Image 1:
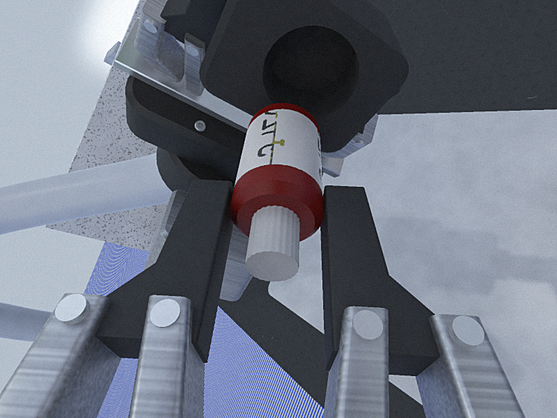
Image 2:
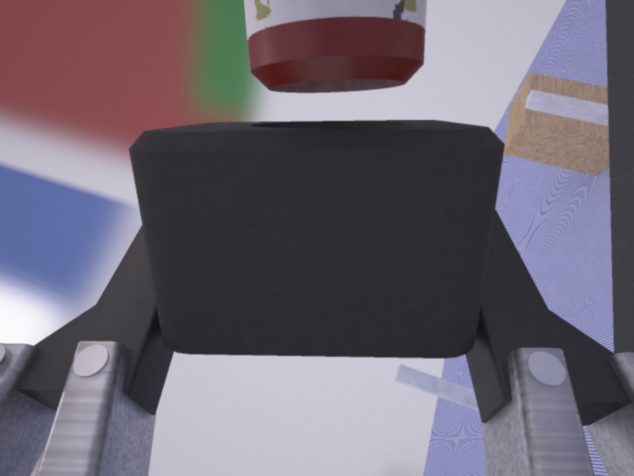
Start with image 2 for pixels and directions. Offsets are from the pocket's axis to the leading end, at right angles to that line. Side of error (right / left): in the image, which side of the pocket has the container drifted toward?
Right

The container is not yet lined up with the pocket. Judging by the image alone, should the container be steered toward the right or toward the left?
Toward the left

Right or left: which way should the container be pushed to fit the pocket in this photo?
It should be pushed to the left.

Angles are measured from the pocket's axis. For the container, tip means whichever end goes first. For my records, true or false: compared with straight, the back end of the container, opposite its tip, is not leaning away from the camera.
False

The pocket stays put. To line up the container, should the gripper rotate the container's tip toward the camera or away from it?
Rotate the tip 2° away from the camera.

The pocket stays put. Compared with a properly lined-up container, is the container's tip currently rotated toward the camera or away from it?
The tip is rotated 2° toward the camera.

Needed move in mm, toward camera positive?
-16.4 mm
